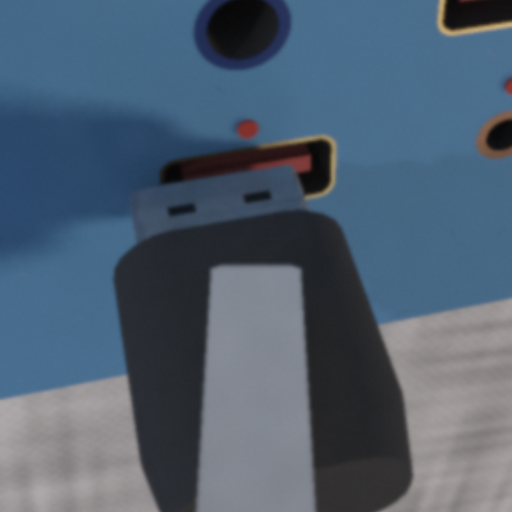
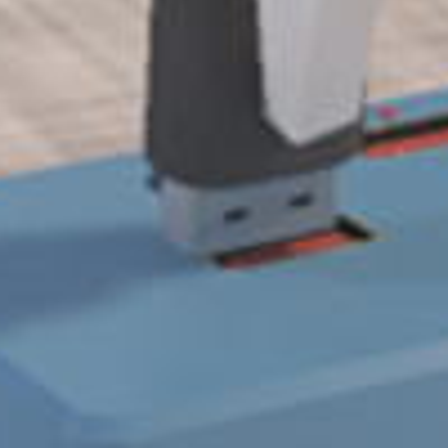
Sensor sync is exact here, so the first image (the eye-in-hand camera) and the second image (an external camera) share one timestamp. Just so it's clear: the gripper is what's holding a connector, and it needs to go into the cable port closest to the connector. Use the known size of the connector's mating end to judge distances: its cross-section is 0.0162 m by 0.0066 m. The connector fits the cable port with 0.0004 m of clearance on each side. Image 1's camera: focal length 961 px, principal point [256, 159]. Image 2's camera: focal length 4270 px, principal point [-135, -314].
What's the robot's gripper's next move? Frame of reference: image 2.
Swing the connector's back end 2.8 deg left and 5.1 deg to the far side, pivoting on its tip. Move the connector 3 mm right and 2 mm to the far side. Then slide it straight in.

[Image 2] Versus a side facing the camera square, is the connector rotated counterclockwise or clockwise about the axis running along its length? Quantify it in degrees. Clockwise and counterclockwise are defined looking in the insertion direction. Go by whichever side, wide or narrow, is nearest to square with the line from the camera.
counterclockwise, 32.7 deg
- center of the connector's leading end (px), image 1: [213, 198]
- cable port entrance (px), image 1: [249, 178]
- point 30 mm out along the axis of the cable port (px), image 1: [333, 429]
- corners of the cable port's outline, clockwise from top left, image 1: [162, 164], [332, 136], [330, 191], [168, 219]
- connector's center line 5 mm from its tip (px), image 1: [223, 236]
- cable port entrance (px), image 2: [284, 241]
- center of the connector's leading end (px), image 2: [248, 228]
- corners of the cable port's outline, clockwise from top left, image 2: [188, 245], [339, 212], [381, 238], [228, 271]
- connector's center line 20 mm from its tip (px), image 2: [259, 35]
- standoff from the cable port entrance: 2 mm
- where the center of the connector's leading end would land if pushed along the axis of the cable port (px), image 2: [247, 249]
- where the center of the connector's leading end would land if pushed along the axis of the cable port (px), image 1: [209, 184]
